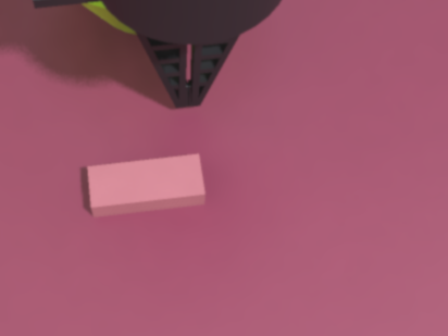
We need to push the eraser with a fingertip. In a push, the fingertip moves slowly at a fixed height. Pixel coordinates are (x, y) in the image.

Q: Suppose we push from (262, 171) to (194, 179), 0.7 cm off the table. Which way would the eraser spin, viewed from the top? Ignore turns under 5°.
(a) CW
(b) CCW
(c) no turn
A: c
